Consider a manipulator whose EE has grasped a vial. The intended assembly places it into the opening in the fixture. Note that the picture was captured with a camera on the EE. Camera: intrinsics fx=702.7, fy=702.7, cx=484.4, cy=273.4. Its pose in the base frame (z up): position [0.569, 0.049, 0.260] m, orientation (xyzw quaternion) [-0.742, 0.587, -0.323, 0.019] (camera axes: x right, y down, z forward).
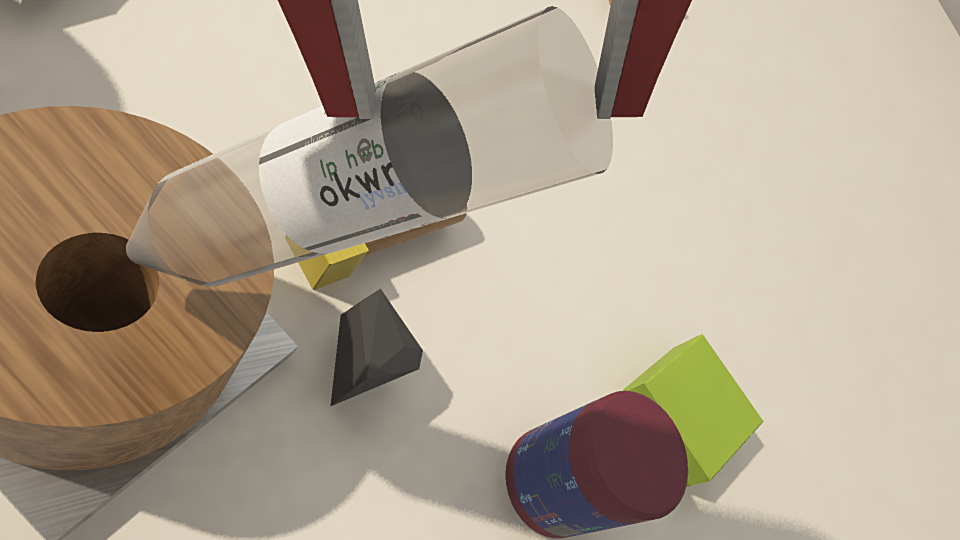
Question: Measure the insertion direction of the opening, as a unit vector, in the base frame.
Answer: [0.00, 0.00, -1.00]
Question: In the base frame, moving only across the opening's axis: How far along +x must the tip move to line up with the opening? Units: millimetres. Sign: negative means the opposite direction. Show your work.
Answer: Move right ≈ -8.2 mm, along [0.24, -0.97, 0.00]
Move to the far side ≈ -1.8 mm, along [0.97, 0.24, 0.00]
x: -8.2 × 0.24 + -1.8 × 0.97 = -3.7 mm
Answer: -3.7
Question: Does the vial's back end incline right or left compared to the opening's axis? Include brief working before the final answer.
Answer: Tip at (139, 250)
50 mm back along its center line: (277, 200)
If it were straight, that would be at (156, 139)
The difference has a component of 128.5 px right
At about 5.22 px/mm, that's 128.5 / 5.22 = 24.6 mm
Its back end leans asin(24.6 / 50) = 29° that way, so its tip points left
Answer: Right
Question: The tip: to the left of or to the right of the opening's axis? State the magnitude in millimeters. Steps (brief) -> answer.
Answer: Tip at (139, 250), opening at (99, 280)
Gap along the axis ≈ 16.7 mm
Pushed straight in, it lands at (135, 277)
Its miss has a component of 34.6 px right
Scale that way ≈ 4.24 px/mm
Offset = 34.6 / 4.24 = 8.2 mm
Answer: Right, 8.2 mm
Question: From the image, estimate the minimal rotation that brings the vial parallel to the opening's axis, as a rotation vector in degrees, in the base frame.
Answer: [-30, 0, 0]
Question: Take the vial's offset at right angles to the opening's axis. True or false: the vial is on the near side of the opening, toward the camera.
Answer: False
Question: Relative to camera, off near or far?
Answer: Far
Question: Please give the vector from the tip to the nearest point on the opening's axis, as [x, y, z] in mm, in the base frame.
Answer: [-3.7, 7.5, 0.0]
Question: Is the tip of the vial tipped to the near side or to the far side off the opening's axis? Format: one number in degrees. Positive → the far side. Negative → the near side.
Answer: 8
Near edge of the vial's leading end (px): (137, 263)
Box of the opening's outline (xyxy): [35, 232, 159, 332]
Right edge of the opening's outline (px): (159, 285)
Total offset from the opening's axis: 8.4 mm
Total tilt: 30°
